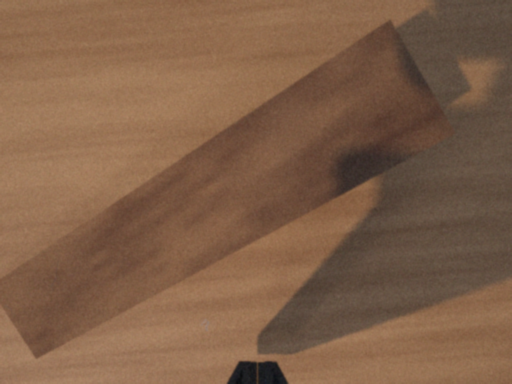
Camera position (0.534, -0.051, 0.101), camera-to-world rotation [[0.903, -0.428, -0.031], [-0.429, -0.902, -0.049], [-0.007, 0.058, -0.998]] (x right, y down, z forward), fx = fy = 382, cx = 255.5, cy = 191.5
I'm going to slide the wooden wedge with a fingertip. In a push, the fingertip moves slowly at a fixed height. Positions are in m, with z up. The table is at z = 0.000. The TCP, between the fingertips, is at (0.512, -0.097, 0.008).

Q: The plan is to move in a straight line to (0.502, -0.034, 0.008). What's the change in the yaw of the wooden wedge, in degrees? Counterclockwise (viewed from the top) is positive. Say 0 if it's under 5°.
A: -40
